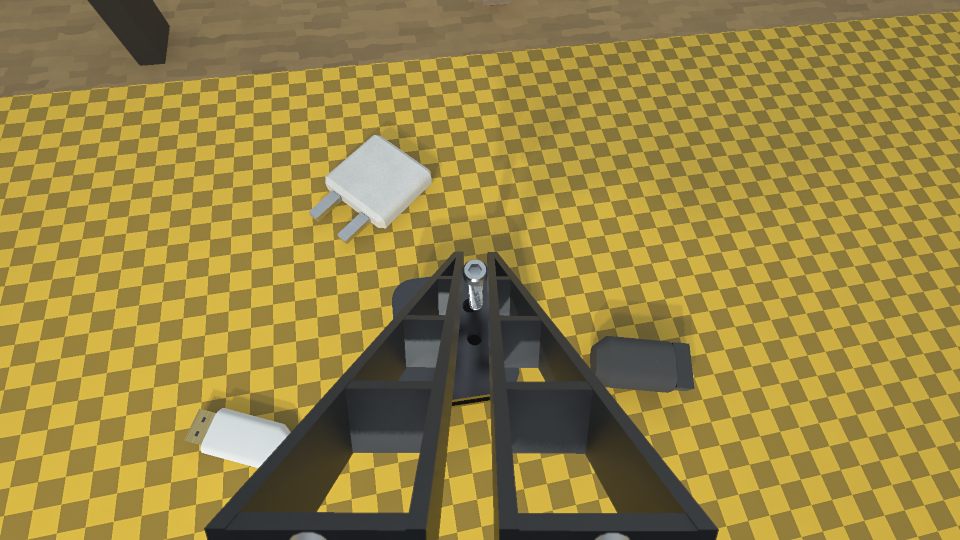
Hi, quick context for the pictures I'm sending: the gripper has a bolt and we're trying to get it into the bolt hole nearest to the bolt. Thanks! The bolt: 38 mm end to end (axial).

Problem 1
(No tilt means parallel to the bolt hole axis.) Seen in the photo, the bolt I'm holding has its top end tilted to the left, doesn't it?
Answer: Yes
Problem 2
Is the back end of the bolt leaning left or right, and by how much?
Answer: Left, 3°
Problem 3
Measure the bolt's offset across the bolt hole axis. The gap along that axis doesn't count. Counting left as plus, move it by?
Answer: 2.7 mm
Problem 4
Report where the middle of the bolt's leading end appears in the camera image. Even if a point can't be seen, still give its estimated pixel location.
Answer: (475, 303)
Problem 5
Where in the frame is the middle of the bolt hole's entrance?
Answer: (469, 305)
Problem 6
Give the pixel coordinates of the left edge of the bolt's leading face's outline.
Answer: (469, 303)
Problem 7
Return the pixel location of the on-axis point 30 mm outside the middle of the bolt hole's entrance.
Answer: (471, 281)
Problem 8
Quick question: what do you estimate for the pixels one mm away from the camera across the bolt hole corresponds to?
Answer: 2.0
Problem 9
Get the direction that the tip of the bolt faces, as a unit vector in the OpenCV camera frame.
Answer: [-0.01, 0.40, 0.91]
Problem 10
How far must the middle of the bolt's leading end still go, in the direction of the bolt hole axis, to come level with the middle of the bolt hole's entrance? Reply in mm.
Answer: 5.3 mm
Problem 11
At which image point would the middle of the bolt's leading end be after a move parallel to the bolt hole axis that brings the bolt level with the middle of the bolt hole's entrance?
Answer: (475, 307)
